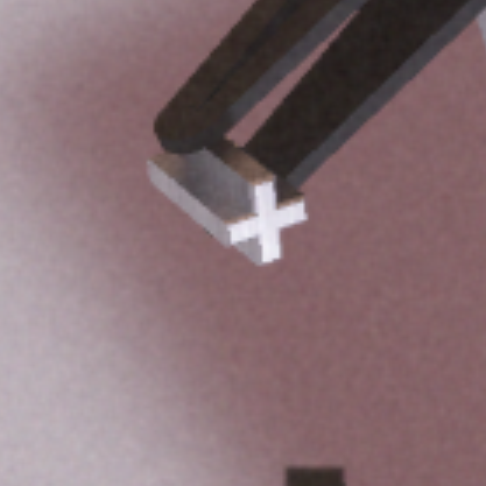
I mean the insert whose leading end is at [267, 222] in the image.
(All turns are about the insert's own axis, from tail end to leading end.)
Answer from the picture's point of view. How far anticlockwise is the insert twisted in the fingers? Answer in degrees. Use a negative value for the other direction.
-18.4

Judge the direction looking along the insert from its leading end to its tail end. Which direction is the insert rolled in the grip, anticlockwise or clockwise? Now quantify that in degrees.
Clockwise, 18.4 degrees
